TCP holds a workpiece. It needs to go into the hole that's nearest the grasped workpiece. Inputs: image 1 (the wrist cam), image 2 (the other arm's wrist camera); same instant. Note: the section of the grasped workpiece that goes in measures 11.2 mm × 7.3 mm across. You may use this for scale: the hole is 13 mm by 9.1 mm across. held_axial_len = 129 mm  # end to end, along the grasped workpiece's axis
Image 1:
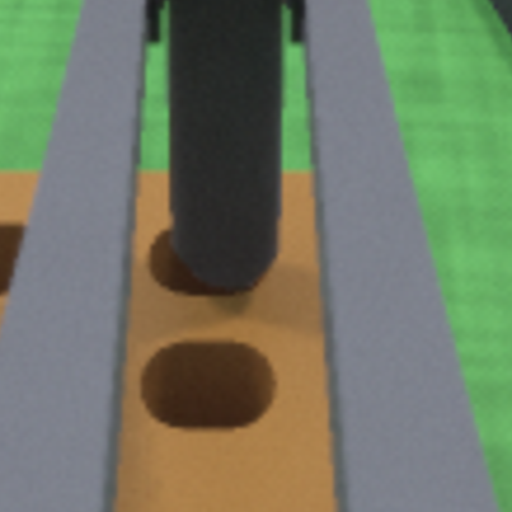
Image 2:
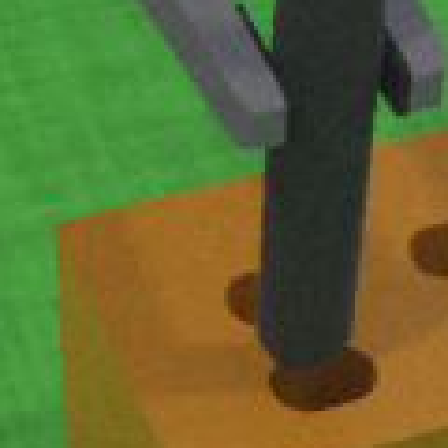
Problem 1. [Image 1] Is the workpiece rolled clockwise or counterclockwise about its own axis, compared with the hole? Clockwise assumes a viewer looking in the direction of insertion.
Clockwise
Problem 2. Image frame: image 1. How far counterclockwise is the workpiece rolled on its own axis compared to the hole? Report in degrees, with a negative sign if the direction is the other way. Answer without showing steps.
-14
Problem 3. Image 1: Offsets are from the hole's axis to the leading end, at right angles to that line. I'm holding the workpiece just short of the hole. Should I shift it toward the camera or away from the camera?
I should shift it away from the camera.
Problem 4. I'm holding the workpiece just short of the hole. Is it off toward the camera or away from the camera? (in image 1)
It's off toward the camera.
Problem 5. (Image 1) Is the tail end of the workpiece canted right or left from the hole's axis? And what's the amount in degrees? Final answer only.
0°
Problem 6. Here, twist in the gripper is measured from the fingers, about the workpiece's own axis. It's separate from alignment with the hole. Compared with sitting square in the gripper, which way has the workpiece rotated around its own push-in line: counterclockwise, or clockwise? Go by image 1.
It has rotated clockwise, by 14 degrees.
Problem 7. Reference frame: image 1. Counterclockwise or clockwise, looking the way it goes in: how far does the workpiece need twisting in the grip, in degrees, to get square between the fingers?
counterclockwise, 14 degrees
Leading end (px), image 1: (225, 268)
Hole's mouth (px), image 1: (209, 257)
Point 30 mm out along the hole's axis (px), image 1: (208, 31)
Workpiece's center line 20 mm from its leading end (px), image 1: (225, 119)
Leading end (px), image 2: (302, 355)
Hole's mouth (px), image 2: (323, 378)
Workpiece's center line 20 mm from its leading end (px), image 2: (312, 223)
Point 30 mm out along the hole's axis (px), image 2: (342, 175)
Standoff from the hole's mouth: 2 mm
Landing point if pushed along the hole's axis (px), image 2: (301, 365)
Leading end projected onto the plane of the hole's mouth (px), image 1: (225, 280)
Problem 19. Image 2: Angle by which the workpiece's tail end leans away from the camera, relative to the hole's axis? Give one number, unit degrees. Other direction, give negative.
0
